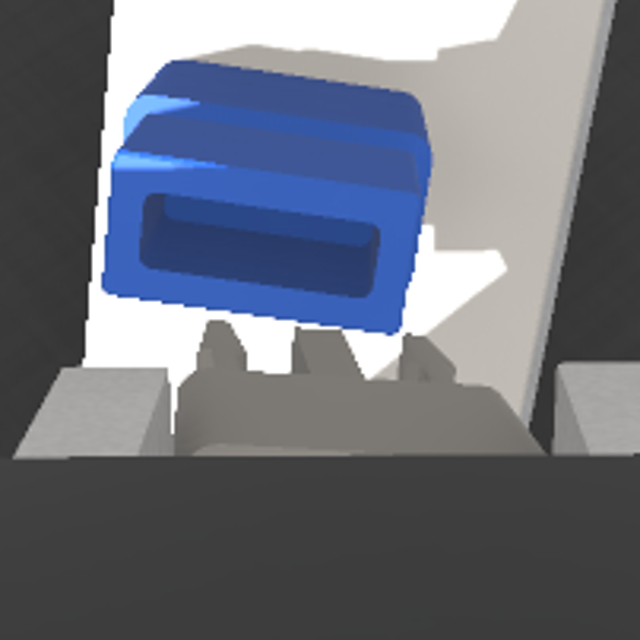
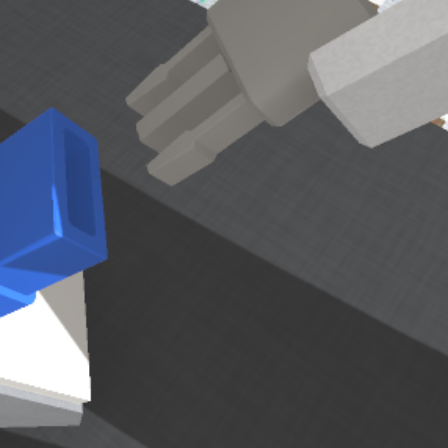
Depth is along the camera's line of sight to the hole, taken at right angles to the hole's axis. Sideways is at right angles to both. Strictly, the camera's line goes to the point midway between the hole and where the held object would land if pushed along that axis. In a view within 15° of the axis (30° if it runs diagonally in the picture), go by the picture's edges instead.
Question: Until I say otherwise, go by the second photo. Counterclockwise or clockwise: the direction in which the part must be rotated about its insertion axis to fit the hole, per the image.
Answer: clockwise
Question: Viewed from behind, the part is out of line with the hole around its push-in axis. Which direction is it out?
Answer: Counterclockwise
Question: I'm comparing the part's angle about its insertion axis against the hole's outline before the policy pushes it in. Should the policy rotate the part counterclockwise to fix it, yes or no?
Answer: No.
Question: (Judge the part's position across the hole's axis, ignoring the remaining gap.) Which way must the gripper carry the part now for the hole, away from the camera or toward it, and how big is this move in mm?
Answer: Toward the camera, 10 mm.
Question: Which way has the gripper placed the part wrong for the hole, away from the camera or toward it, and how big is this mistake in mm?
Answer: Away from the camera, 10 mm.
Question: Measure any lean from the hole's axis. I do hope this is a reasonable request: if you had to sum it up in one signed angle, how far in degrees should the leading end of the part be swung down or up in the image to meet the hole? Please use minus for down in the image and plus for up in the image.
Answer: +8°
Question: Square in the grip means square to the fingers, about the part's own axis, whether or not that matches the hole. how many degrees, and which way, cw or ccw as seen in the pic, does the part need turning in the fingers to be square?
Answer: 6° ccw
